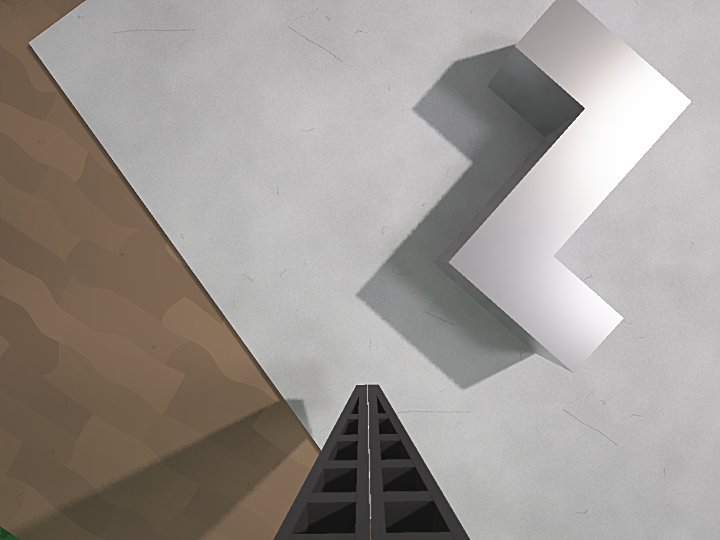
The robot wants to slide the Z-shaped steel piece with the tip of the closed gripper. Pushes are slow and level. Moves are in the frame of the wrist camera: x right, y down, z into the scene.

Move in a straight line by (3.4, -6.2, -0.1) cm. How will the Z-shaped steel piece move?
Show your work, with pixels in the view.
The push goes from (368, 407) to (465, 233).
In the view, it goes mostly up.
The center of mass is at (548, 190). Projected to the push's height, it's at (563, 184).
The push's line passes left of the center of mass.
Pushing up, left of the center of mass, turns it clockwise.
Answer: It slides, and turns clockwise by about 10° (seen from above).

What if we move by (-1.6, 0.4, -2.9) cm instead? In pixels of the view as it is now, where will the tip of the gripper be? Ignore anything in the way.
(312, 456)

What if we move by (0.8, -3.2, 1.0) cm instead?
(387, 315)

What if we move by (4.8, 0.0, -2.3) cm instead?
(528, 433)
